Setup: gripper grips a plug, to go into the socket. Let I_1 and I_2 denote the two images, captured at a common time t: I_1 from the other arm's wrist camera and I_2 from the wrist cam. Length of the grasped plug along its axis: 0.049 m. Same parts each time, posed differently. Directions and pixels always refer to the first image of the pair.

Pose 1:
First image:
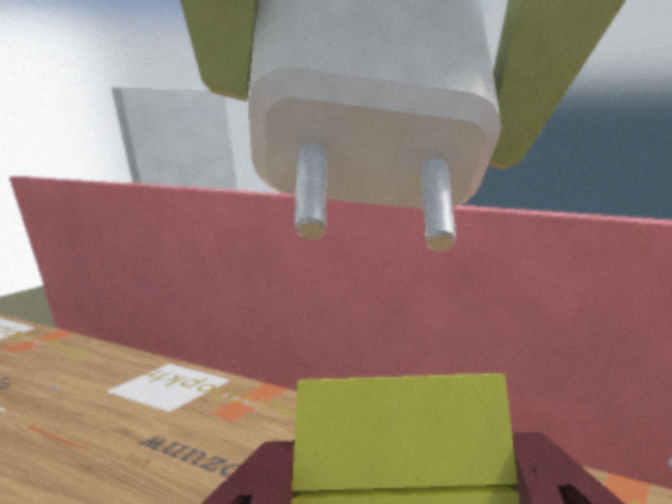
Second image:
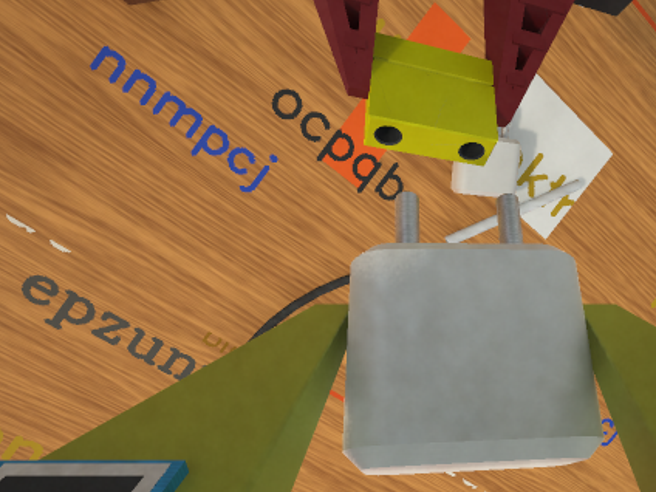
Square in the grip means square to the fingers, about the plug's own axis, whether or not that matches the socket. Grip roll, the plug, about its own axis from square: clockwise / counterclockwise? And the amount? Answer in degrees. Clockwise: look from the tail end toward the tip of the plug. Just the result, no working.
clockwise, 6 deg

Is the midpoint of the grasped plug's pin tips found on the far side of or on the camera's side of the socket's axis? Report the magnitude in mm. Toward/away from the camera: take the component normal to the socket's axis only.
camera's side, 9.3 mm

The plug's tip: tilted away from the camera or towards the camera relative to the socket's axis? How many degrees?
away, 1 deg

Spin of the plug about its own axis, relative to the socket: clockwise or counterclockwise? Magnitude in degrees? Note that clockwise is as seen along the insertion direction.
counterclockwise, 11 deg

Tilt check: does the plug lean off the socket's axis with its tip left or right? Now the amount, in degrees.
right, 1 deg
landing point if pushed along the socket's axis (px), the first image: [379, 358]

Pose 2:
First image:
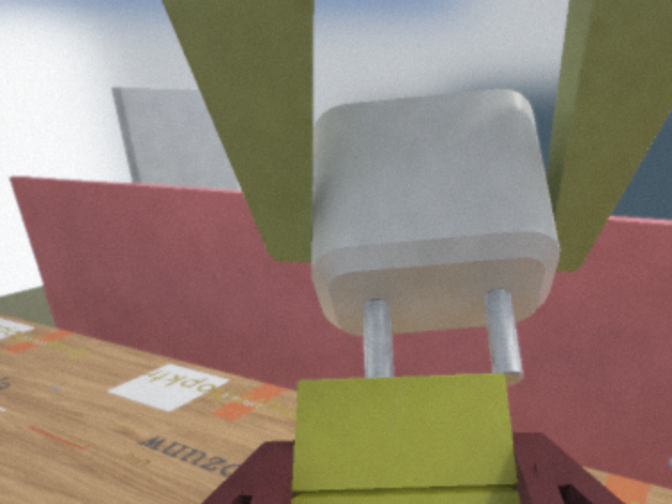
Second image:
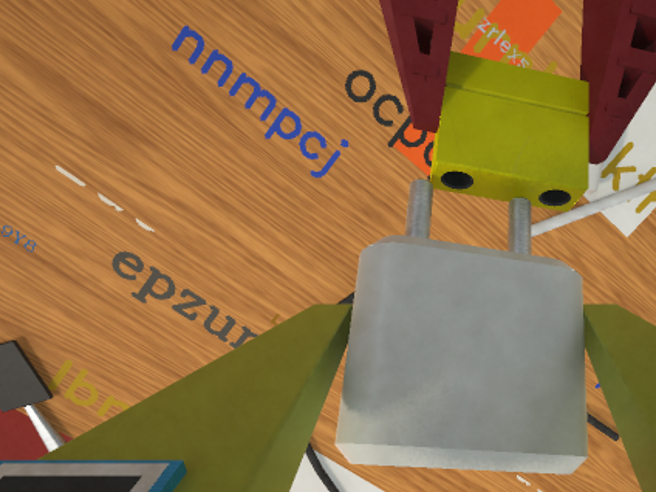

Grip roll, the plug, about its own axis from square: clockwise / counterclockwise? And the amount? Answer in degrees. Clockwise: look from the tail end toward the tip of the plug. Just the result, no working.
clockwise, 14 deg

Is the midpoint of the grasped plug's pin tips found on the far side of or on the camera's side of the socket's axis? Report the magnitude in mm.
far side, 1.6 mm

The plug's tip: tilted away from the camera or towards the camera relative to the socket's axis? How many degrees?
away, 1 deg

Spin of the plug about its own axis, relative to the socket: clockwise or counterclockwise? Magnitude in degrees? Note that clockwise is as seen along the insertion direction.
clockwise, 3 deg

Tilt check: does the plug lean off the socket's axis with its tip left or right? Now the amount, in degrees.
right, 1 deg
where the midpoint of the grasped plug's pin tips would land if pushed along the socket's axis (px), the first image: [444, 393]
